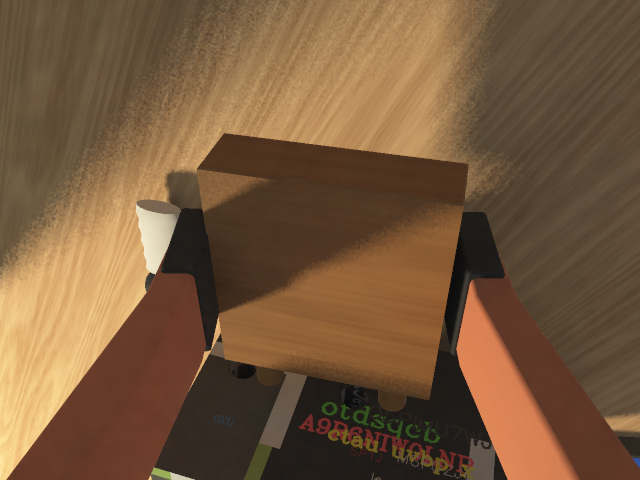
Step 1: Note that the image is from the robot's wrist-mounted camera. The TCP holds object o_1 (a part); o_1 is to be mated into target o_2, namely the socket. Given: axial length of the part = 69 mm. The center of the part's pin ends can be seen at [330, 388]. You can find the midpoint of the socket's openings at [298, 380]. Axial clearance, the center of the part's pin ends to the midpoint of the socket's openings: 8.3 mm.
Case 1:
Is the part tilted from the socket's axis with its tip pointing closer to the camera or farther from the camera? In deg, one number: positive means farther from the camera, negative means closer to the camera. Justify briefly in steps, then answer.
If it were straight, the part would be seen about 36° from end-on
It's seen about 38° from end-on
Its rear end leans 38 - 36 = 2° farther from the camera, so its tip points closer to the camera
Answer: -2
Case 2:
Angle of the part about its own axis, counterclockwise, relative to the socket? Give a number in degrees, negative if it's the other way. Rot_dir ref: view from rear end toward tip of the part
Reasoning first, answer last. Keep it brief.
Across its tip, its midline runs from [258, 374] to [405, 404]
Matched to the socket, that would run from [259, 372] to [404, 406]
So it's rolled about 2° counterclockwise
Answer: +2
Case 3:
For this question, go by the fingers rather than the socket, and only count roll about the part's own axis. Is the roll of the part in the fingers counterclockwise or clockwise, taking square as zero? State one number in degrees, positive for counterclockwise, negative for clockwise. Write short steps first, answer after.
Across its tip, its midline runs from [258, 374] to [405, 404]
Square in the fingers, that would run from [254, 387] to [405, 390]
So it's rolled about 13° clockwise
Answer: -13
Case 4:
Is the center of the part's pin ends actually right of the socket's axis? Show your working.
Tip at [330, 388], socket at [298, 380]
Gap along the axis ≈ 8.3 mm
Pushed straight in, it lands at [328, 407]
Its miss has a component of 31.8 px right
Scale that way ≈ 3.58 px/mm
Offset = 31.8 / 3.58 = 8.9 mm
Answer: Yes
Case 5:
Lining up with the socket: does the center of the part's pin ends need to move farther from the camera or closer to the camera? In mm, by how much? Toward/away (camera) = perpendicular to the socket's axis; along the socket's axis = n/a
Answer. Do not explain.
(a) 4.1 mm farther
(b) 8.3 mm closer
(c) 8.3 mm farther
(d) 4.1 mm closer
c
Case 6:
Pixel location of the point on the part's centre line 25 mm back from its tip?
[331, 323]
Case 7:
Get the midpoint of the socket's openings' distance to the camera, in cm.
17.9 cm
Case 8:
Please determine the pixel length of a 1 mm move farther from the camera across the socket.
2.9
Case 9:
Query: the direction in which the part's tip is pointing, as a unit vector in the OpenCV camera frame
[0.00, 0.78, 0.63]
